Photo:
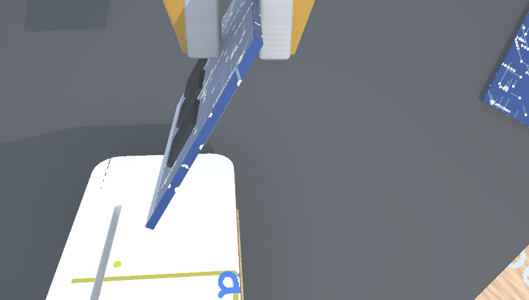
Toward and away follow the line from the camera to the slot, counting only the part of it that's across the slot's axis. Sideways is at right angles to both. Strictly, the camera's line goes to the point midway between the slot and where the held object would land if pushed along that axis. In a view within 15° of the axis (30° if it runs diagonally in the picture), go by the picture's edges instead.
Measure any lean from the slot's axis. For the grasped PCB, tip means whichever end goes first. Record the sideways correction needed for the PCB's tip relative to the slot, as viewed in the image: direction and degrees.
Right, 27°

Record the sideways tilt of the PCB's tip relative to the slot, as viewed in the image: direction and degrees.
Left, 27°

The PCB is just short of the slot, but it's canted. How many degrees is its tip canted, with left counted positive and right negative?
+27°

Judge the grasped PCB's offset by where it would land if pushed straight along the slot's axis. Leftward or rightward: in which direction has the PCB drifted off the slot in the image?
Rightward

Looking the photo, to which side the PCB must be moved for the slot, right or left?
Left

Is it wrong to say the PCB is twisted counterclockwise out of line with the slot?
Yes

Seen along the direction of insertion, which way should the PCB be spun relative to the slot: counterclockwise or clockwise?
It should be spun counterclockwise.

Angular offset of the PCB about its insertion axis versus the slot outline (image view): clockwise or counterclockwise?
clockwise
